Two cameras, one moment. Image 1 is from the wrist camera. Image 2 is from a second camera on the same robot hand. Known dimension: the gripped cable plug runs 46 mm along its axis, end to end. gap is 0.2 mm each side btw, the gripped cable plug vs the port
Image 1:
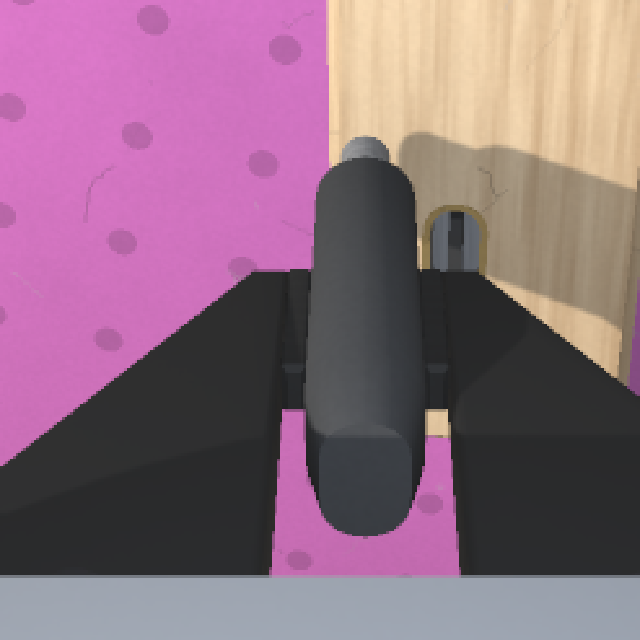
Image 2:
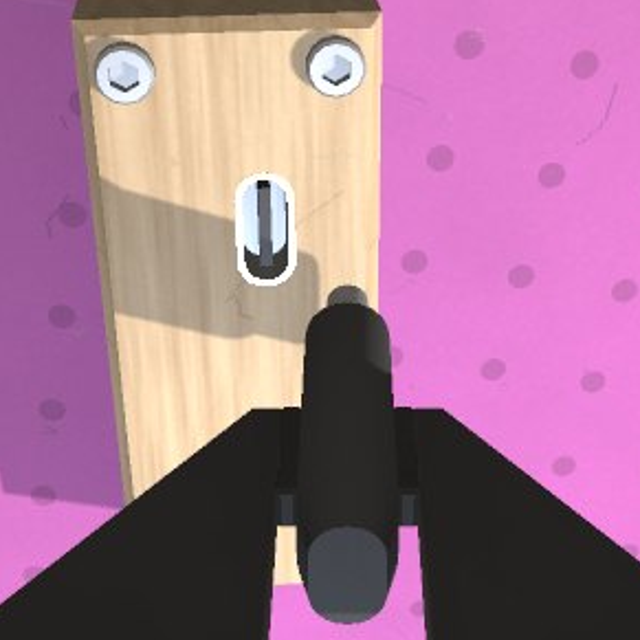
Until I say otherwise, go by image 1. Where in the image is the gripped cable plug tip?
(365, 189)

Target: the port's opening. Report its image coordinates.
(454, 262)

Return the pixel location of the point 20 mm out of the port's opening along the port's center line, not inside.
(445, 370)

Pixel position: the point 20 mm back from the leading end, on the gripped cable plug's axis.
(365, 297)

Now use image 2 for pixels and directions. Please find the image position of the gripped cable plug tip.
(347, 330)

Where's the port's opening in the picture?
(265, 230)

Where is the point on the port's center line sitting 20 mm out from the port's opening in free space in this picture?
(273, 311)

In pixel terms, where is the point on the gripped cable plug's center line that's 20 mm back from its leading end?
(347, 421)

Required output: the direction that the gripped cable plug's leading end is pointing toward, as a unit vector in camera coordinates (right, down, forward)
[0.00, -0.51, 0.86]

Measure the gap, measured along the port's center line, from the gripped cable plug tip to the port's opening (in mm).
5

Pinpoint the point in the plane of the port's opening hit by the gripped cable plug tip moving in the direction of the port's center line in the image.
(343, 311)

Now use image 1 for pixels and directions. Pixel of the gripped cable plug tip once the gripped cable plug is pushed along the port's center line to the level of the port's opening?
(369, 166)

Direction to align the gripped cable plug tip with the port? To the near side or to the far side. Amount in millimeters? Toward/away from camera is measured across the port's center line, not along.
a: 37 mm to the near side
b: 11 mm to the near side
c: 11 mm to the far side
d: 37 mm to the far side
c

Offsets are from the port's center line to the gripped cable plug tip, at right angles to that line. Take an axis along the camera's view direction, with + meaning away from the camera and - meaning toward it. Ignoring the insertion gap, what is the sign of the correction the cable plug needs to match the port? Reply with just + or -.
+

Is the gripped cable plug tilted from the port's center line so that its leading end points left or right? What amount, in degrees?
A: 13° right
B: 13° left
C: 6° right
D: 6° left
D

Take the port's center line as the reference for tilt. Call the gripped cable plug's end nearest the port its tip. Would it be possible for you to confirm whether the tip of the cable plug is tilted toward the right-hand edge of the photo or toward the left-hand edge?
It is tilted toward the left-hand edge.

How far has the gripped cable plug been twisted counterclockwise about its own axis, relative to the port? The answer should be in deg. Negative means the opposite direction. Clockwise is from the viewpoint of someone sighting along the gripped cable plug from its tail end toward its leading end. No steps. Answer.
0

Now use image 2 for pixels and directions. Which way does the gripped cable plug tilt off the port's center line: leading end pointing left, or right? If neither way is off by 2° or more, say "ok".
right

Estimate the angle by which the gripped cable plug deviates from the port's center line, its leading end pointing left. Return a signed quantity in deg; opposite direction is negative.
-5

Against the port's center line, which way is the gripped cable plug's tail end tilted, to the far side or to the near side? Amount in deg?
1° to the near side

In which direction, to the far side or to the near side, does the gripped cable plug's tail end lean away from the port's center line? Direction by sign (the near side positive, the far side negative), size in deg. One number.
1
